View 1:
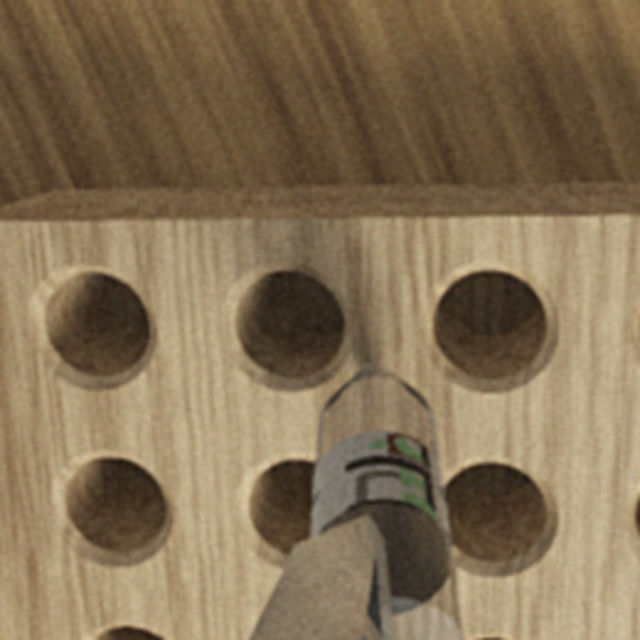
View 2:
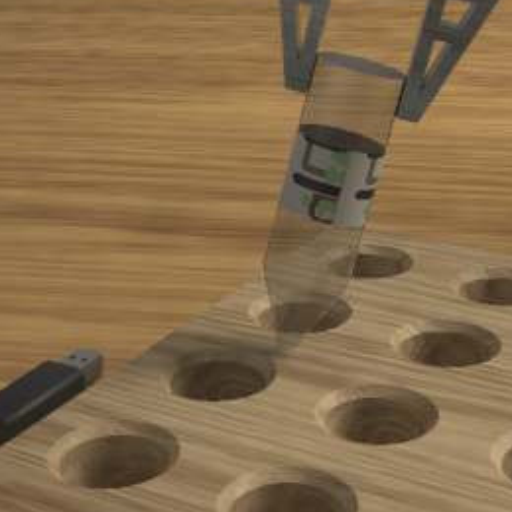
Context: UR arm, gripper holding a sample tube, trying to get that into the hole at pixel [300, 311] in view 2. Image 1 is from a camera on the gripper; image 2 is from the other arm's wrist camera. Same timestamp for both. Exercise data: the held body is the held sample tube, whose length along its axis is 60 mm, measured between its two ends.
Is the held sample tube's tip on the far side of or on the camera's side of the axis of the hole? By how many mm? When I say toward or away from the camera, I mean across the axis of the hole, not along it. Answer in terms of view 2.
Camera's side, 20.9 mm

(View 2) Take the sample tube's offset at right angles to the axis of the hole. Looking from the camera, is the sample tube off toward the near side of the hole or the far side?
Near side

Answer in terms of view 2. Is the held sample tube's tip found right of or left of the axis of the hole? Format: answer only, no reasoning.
Left

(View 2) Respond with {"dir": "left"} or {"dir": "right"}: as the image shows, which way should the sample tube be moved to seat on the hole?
{"dir": "right"}

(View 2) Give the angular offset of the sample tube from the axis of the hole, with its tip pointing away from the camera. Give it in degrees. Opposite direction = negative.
-2

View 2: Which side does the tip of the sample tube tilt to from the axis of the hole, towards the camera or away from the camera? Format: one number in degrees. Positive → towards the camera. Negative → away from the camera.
+2

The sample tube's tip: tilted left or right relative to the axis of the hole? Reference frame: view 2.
Left

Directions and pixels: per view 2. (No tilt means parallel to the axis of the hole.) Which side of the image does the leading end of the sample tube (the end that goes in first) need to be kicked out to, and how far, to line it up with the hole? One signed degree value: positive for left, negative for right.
-14°

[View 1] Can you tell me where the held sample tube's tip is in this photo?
[374, 372]

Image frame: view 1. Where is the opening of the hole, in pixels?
[489, 328]

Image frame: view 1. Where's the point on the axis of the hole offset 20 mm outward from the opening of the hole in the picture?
[487, 368]

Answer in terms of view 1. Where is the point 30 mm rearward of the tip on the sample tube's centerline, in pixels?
[378, 484]

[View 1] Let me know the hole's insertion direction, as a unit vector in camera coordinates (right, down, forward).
[0.09, -0.20, 0.98]

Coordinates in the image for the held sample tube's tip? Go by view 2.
[286, 343]

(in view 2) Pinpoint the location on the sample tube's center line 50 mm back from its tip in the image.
[348, 115]

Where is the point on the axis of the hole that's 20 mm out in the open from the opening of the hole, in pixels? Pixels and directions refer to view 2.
[299, 227]

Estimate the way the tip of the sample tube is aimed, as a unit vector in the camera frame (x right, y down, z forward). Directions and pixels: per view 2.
[-0.24, 0.92, 0.30]

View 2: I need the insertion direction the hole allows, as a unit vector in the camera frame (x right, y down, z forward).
[0.00, 0.94, 0.34]

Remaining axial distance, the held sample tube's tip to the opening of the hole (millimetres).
1.8 mm

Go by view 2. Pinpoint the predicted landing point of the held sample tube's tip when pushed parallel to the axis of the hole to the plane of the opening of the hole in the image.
[286, 351]

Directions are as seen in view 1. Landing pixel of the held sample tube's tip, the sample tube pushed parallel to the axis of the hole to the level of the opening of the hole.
[376, 369]
